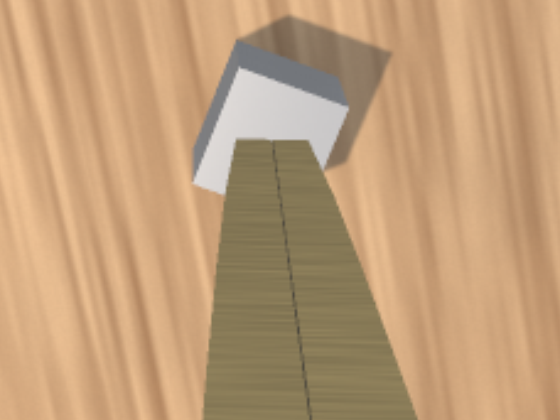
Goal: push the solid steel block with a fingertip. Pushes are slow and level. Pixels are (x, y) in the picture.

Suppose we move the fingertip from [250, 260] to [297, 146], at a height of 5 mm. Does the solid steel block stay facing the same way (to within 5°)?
No.
